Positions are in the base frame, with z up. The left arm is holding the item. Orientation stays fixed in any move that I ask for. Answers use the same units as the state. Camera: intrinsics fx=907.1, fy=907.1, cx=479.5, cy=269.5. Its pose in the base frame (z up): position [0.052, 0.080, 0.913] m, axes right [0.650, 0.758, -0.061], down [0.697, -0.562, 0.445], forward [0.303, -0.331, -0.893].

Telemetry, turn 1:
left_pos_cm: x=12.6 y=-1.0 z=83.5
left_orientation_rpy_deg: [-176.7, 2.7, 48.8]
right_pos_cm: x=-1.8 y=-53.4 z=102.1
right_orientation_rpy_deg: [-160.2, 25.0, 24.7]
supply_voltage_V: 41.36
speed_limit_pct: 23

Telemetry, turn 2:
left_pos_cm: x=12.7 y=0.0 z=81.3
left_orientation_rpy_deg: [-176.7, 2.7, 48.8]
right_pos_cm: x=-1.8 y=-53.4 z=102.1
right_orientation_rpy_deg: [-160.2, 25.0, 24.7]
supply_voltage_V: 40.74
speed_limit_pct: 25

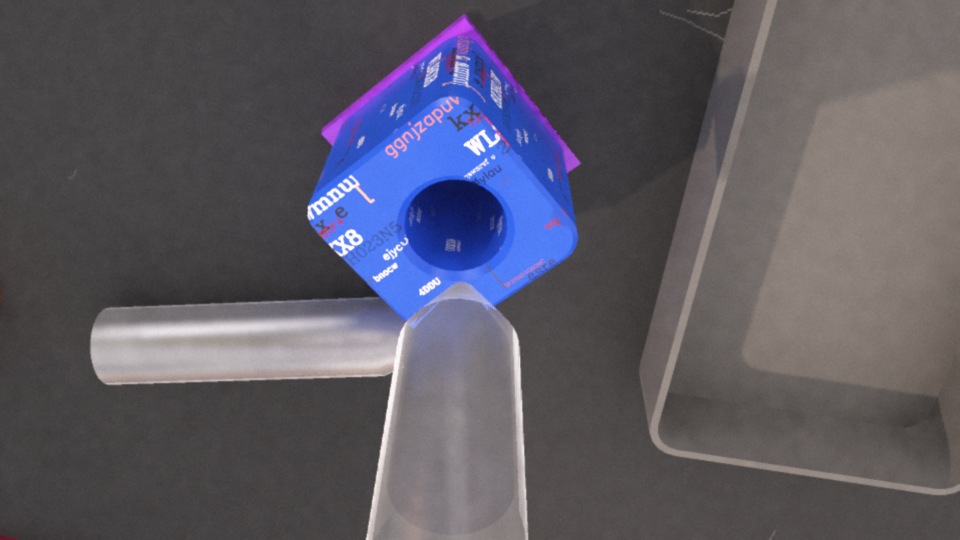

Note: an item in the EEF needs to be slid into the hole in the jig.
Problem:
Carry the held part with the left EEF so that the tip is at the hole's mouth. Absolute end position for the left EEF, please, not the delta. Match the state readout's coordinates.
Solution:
x=12.0 y=0.1 z=78.7
